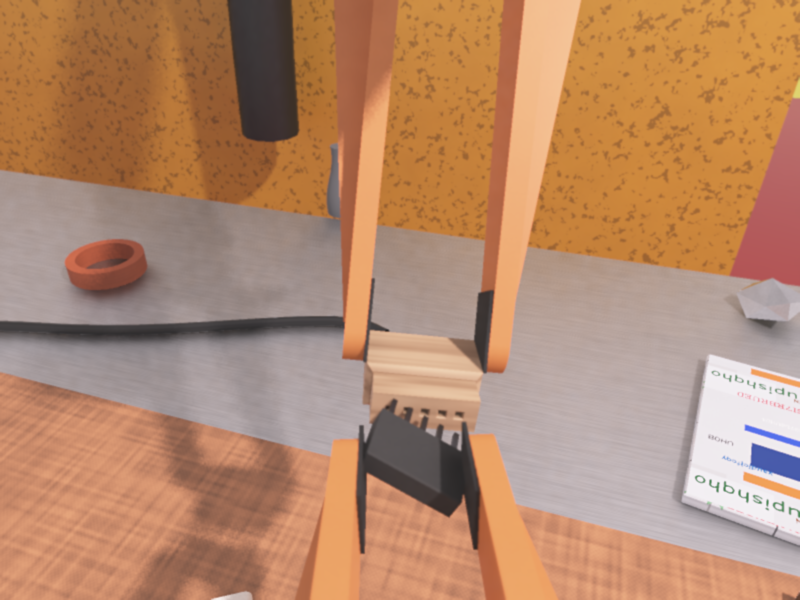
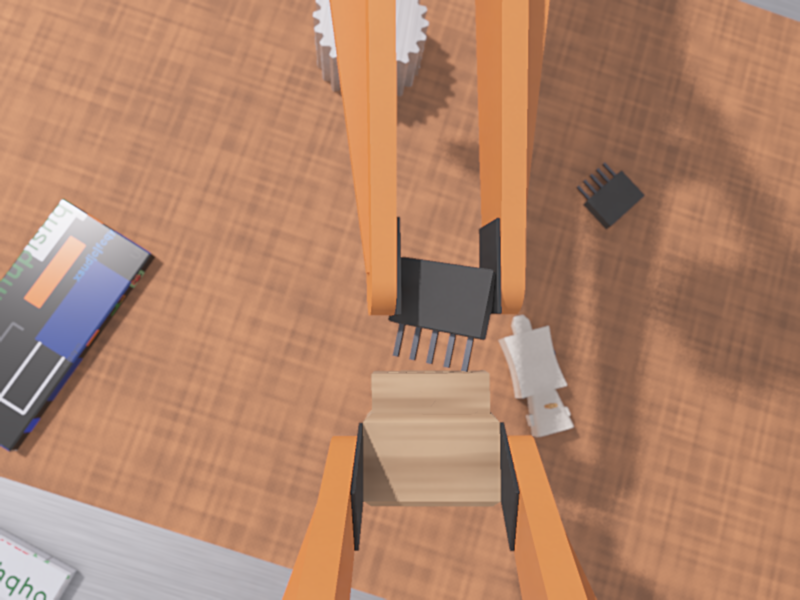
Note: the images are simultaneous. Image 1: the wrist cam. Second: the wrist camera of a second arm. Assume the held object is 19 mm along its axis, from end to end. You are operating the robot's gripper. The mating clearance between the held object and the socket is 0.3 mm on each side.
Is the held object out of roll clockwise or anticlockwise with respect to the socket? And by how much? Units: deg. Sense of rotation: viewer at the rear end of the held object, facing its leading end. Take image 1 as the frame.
Clockwise, 20.8°
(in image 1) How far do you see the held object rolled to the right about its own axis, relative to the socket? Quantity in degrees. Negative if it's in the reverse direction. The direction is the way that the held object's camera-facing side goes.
20.8
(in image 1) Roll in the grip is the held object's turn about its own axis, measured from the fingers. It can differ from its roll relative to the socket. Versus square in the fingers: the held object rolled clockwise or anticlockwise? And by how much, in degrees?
Clockwise, 29.3°
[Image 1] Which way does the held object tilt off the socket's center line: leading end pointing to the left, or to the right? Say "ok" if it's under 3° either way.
Right
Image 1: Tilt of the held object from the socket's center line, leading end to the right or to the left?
Right
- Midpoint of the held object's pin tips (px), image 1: [425, 418]
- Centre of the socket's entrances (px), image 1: [424, 412]
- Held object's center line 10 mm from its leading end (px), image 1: [417, 450]
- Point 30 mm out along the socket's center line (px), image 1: [436, 527]
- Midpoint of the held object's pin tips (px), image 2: [429, 363]
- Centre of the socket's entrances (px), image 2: [429, 372]
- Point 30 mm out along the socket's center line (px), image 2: [428, 214]
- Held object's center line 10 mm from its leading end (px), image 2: [439, 312]
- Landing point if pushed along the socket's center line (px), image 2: [429, 372]
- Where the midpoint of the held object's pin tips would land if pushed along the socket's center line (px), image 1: [424, 413]
